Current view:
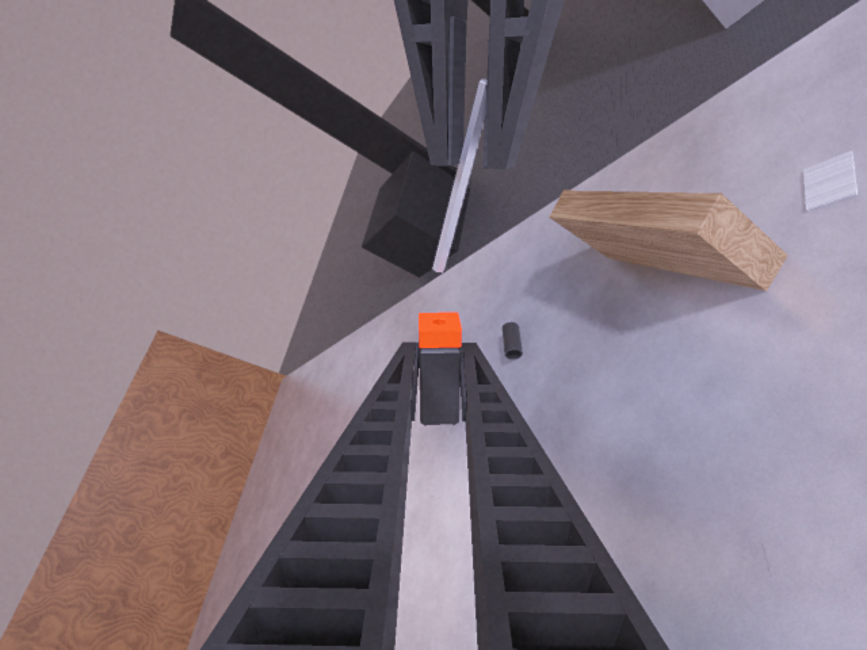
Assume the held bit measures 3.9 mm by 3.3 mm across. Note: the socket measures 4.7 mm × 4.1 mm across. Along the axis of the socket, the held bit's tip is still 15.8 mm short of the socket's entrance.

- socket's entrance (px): x=439, y=321
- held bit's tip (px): x=438, y=269
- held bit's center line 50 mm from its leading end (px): x=482, y=100
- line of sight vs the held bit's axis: 54°
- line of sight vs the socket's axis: 65°
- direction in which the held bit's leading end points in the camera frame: [-0.20, 0.71, 0.67]
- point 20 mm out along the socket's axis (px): x=439, y=260
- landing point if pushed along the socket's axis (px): x=438, y=316
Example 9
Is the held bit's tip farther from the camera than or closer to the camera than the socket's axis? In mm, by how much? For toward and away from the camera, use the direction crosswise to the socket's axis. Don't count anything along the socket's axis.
farther, 3.8 mm
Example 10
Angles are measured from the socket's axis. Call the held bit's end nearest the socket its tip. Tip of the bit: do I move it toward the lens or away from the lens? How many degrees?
Toward the lens, 18°
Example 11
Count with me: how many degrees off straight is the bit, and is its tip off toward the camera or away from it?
18 degrees, away from the camera.
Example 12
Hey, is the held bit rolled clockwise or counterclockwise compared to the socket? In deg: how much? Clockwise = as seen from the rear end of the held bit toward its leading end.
Unclear from this view: somewhere between 39° clockwise and 12° counterclockwise. A closer look or another angle would help.
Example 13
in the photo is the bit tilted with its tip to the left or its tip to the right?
left
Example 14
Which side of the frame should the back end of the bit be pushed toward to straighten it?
Left
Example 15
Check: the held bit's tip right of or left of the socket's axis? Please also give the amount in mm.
left, 0.4 mm
